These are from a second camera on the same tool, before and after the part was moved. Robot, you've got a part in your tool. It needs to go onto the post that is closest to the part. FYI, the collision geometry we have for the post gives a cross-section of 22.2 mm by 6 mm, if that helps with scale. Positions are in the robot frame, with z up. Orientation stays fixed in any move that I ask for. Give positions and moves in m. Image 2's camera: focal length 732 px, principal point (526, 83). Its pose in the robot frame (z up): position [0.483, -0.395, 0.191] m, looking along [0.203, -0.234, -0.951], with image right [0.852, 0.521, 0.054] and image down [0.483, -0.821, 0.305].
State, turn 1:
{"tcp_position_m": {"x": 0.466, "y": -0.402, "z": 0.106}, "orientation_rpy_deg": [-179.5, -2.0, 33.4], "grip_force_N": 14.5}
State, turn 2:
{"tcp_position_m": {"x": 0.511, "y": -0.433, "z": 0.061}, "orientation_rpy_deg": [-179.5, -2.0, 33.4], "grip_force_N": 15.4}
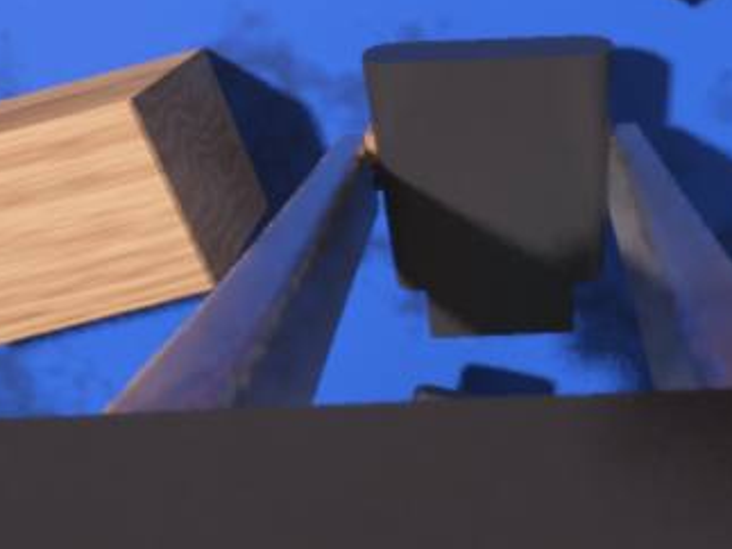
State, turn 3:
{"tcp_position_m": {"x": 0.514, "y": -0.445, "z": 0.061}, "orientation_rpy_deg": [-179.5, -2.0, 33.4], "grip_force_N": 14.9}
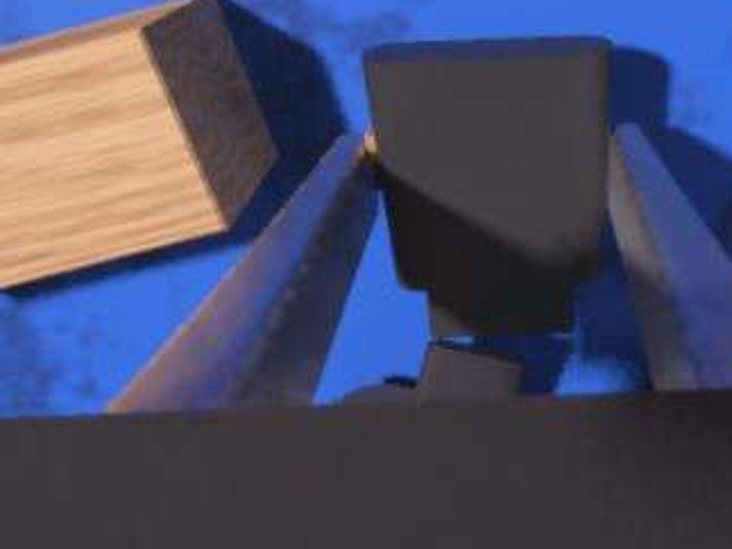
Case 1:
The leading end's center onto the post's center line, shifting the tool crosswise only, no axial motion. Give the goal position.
{"x": 0.513, "y": -0.445, "z": 0.056}
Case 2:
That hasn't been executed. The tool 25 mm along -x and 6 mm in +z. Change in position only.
{"x": -0.025, "y": 0.000, "z": 0.006}
